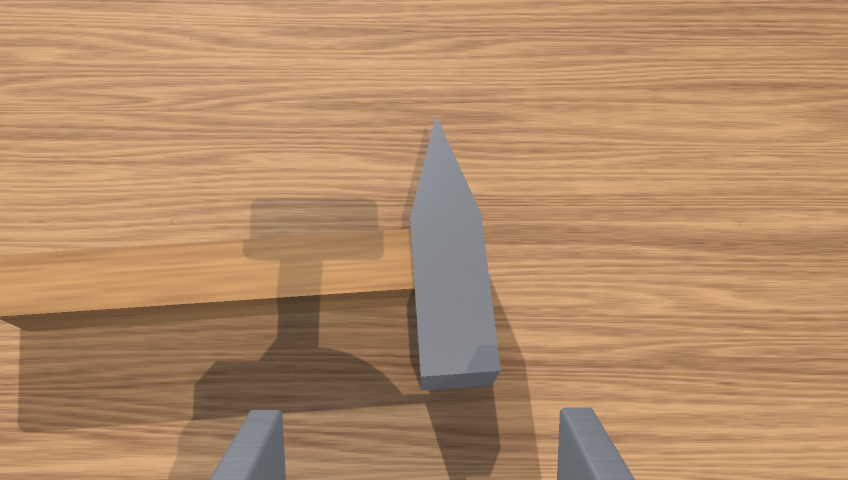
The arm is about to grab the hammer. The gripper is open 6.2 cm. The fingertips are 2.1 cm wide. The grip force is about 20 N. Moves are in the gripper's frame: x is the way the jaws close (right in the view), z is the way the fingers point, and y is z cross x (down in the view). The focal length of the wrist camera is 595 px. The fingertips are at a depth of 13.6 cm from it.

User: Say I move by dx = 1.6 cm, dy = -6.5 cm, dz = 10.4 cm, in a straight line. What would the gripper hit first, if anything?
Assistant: Nothing
